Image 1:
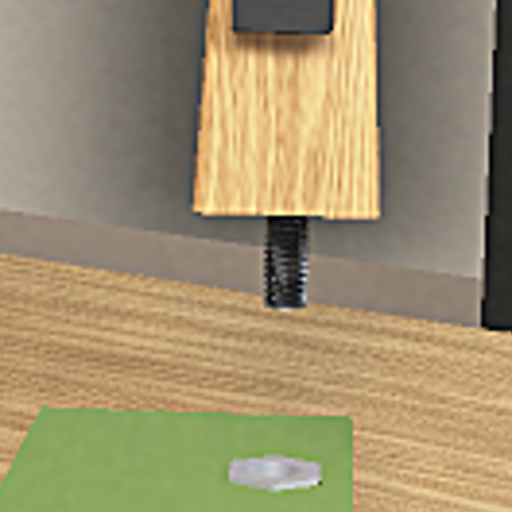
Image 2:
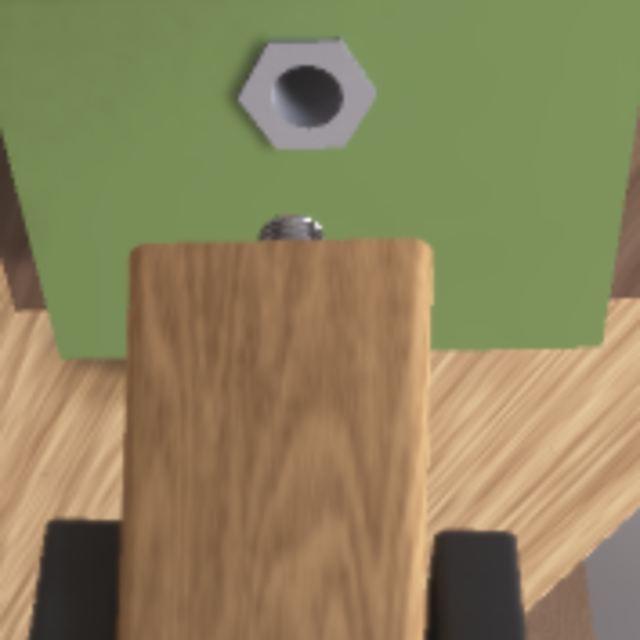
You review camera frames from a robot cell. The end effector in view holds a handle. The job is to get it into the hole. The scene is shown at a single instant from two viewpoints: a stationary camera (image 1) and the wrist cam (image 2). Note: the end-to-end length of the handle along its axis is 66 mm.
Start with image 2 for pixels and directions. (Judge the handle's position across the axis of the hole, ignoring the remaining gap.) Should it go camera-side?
No.
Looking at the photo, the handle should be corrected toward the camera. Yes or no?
No
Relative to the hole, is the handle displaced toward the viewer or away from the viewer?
Toward the viewer
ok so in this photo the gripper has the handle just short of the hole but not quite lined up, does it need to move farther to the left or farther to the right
farther to the right
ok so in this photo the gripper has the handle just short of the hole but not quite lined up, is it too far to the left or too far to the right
too far to the left
